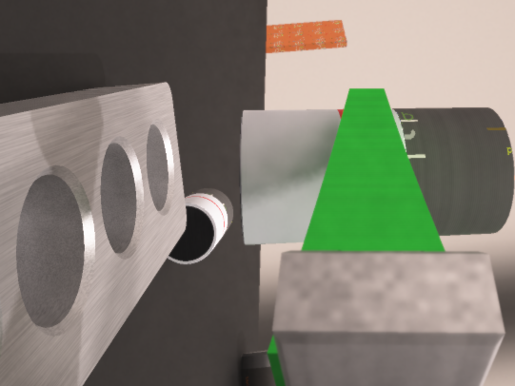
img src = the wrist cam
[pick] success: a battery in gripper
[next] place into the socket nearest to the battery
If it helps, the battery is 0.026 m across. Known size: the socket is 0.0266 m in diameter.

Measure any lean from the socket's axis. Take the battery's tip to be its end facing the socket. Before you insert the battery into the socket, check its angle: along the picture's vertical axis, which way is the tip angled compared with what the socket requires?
Up
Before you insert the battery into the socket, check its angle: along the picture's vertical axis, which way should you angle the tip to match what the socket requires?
Down
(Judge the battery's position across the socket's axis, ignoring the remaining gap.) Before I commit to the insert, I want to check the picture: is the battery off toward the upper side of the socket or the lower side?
It's off toward the upper side in the picture.
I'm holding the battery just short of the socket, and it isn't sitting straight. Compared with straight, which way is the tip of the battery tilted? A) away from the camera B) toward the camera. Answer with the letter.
B
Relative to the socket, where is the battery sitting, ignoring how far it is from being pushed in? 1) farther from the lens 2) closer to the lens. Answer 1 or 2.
1
